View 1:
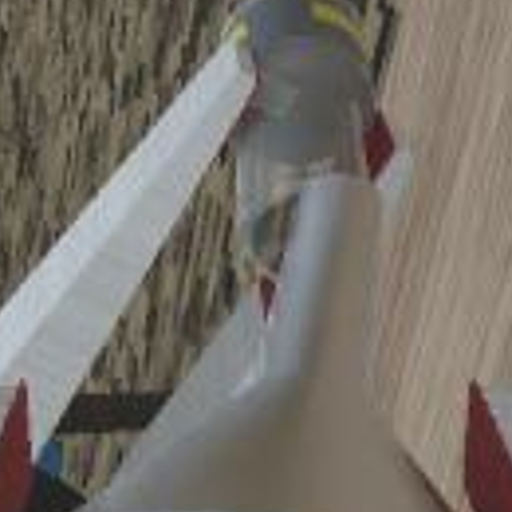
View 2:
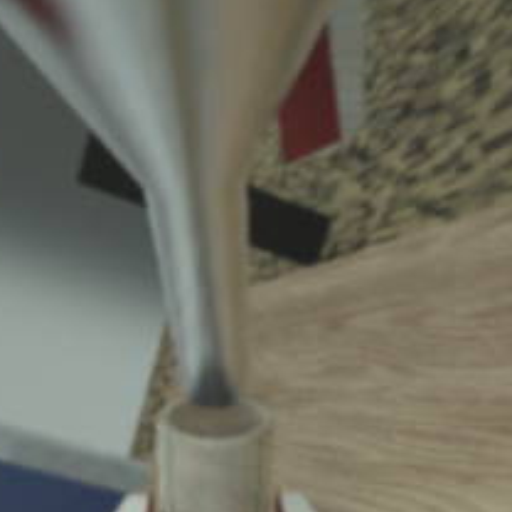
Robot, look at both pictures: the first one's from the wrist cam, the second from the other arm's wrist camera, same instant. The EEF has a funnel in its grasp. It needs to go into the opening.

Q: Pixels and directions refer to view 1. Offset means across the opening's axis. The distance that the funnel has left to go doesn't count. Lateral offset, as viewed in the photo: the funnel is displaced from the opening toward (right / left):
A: Right
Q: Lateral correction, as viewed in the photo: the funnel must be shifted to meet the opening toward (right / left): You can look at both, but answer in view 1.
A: Left
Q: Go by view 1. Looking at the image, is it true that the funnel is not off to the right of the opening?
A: No
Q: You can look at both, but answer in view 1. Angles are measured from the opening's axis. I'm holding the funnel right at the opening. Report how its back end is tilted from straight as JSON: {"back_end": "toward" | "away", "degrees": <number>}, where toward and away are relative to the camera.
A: {"back_end": "away", "degrees": 3}
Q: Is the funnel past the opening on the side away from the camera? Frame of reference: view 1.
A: No
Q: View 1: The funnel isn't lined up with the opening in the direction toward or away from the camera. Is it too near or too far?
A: Too near
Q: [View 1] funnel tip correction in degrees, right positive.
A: -10
